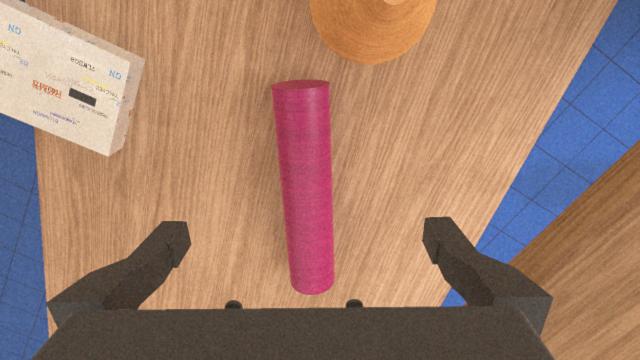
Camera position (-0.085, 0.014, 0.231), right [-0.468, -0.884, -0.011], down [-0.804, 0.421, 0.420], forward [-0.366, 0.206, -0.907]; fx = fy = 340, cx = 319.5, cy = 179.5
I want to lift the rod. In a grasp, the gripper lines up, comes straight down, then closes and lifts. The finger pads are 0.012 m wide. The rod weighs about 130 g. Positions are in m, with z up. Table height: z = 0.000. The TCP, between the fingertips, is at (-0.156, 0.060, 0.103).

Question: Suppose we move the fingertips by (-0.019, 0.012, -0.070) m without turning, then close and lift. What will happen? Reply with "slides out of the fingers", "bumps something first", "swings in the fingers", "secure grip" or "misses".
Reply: slides out of the fingers

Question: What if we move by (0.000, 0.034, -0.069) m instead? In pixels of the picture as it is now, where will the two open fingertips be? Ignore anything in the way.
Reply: (185, 194) and (345, 191)

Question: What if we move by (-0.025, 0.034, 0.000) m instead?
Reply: (164, 296) and (375, 294)

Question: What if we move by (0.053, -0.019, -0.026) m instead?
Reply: (173, 94) and (405, 88)

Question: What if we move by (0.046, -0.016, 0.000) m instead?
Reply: (150, 129) and (419, 123)

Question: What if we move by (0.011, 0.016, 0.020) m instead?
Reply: (123, 255) and (388, 252)

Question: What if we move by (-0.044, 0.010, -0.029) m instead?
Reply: (239, 269) and (420, 266)

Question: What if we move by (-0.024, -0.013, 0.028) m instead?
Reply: (227, 306) and (496, 303)

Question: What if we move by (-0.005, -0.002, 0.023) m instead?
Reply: (180, 274) and (448, 271)
